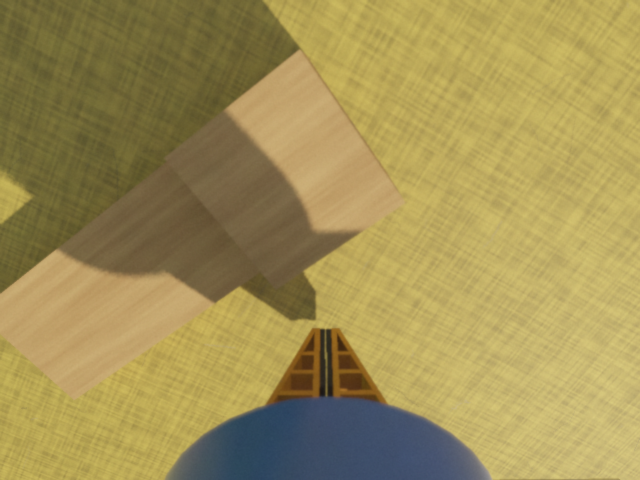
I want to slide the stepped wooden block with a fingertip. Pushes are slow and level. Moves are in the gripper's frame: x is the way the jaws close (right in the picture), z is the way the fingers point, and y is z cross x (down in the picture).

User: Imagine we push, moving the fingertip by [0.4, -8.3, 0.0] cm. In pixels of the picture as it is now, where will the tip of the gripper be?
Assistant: [337, 94]

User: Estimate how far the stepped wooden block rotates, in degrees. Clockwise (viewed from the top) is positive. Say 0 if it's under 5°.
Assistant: -27
